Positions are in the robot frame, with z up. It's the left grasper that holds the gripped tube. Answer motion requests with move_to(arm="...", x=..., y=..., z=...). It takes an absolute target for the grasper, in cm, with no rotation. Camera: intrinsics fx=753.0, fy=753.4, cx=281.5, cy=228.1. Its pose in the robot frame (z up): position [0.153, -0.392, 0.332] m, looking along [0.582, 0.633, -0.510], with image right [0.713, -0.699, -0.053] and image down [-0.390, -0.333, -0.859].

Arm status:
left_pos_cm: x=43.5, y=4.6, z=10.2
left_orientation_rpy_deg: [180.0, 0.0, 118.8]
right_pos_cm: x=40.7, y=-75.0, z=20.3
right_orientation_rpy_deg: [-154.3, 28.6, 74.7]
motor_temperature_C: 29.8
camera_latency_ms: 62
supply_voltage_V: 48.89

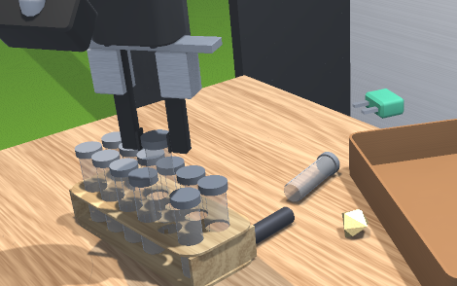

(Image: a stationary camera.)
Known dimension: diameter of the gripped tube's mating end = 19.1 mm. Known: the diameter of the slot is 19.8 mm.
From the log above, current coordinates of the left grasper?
x=43.5, y=4.6, z=10.2

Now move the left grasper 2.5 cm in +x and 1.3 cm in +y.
move_to(arm="left", x=46.0, y=5.9, z=10.2)
